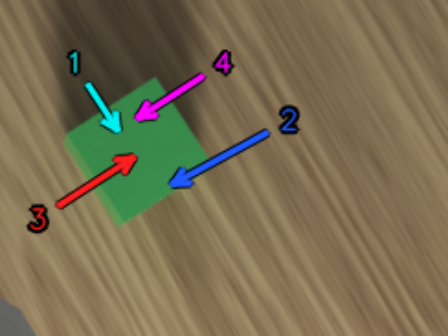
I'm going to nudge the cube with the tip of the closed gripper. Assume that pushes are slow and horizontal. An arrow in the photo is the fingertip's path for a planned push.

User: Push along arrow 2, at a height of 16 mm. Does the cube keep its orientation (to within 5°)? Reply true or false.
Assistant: false
